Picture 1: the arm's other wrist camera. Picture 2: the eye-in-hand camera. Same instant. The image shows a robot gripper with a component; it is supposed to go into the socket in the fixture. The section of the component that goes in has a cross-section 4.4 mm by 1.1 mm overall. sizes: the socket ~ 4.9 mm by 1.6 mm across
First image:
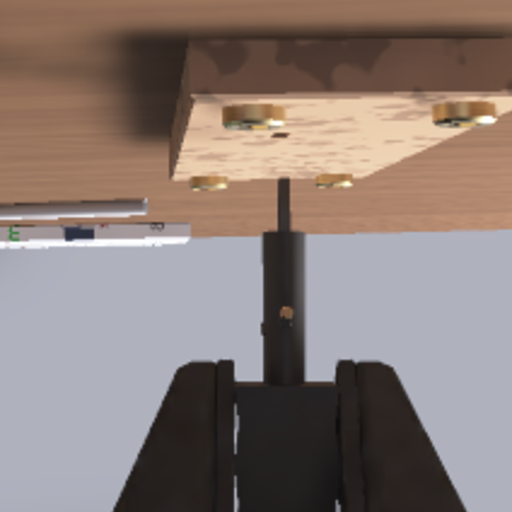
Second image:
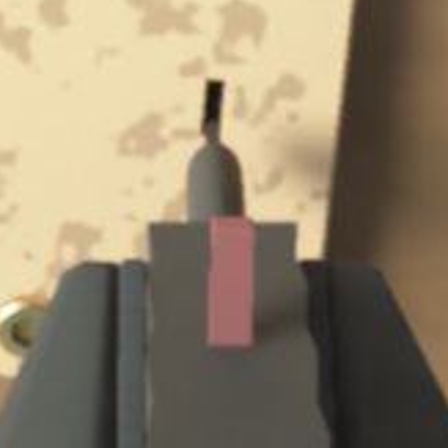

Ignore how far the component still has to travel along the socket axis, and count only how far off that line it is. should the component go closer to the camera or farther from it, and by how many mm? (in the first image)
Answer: farther from the camera, 1.1 mm

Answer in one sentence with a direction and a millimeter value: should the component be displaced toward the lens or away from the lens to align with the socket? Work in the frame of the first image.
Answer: It should be displaced 1.1 mm away from the lens.

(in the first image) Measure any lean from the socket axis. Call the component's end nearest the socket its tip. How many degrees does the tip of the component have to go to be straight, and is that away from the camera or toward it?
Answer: 2°, toward the camera
